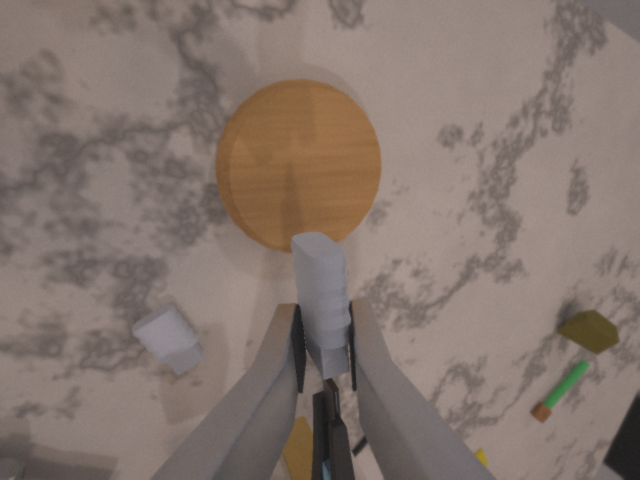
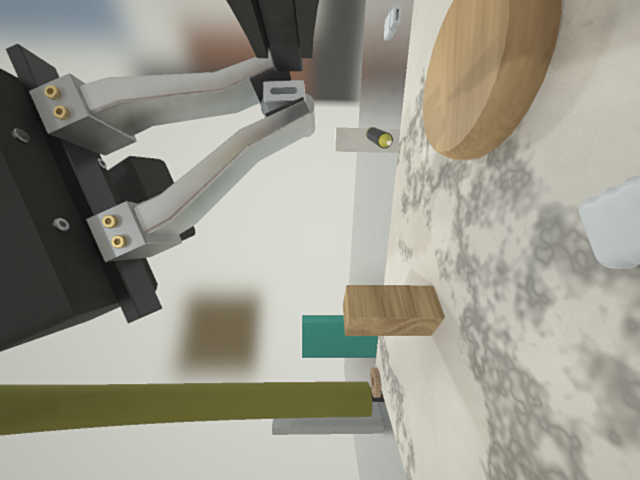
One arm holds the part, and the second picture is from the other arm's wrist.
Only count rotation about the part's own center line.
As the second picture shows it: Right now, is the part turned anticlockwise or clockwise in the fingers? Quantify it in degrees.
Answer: Clockwise, 22°
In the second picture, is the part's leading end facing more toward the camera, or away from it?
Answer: Toward
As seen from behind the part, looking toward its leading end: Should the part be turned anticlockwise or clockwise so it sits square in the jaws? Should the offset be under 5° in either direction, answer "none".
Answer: Clockwise
